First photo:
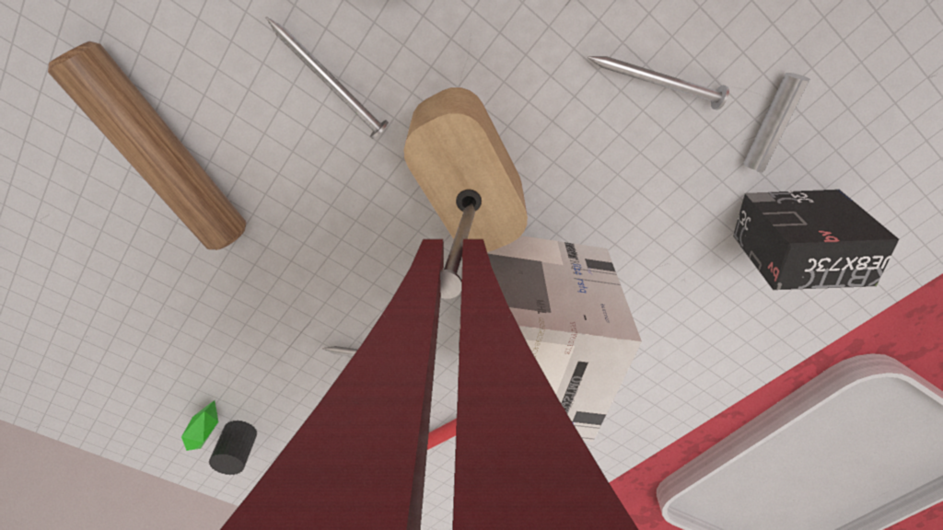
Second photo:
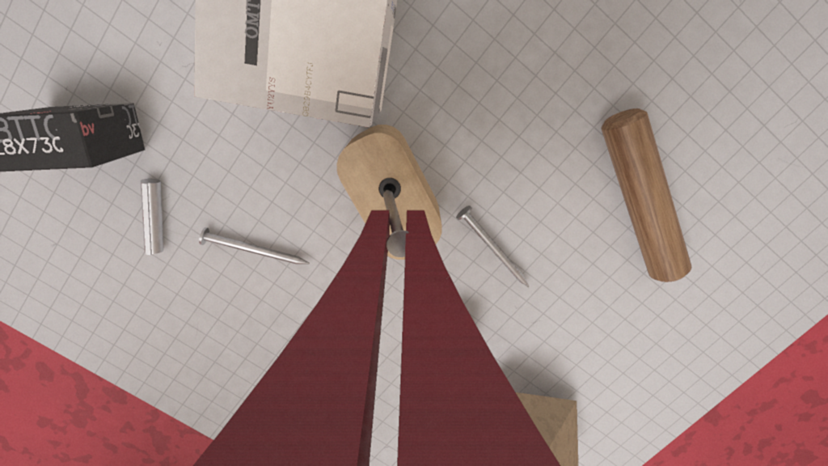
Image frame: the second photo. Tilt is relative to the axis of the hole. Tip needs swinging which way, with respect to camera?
Away from the camera.
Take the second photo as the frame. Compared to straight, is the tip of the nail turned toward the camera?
Yes
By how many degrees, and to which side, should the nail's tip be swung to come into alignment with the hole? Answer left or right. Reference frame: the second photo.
8 degrees, right
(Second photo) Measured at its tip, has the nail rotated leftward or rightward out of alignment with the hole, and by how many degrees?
Leftward, 8°
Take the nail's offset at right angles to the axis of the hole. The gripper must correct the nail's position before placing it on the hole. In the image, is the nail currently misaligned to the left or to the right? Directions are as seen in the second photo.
To the left
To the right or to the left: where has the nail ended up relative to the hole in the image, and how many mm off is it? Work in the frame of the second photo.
To the left, 0.9 mm
